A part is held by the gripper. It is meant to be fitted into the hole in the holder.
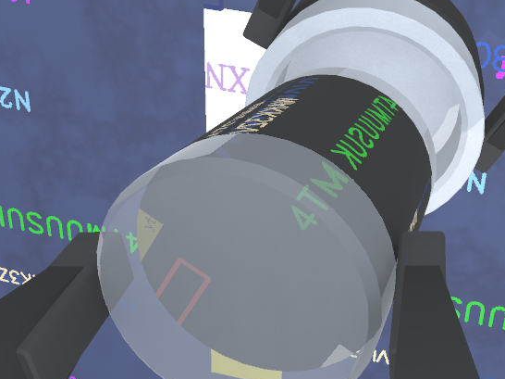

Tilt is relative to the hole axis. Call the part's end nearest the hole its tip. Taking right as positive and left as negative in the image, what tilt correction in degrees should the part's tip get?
-9.5°
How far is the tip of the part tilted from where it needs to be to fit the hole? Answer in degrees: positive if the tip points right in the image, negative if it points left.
+9.5°
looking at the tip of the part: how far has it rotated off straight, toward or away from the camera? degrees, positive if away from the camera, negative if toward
+3.8°
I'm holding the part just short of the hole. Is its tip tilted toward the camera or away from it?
Away from the camera.
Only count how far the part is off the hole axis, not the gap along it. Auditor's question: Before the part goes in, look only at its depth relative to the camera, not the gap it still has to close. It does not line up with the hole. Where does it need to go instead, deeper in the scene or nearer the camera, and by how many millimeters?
Nearer the camera, 4.2 mm
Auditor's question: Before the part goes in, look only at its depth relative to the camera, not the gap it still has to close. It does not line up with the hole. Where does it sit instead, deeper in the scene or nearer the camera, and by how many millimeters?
Deeper in the scene, 4.2 mm
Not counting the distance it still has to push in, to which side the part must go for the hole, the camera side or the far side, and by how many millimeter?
To the camera side, 4.2 mm.
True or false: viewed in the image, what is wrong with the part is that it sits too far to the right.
False
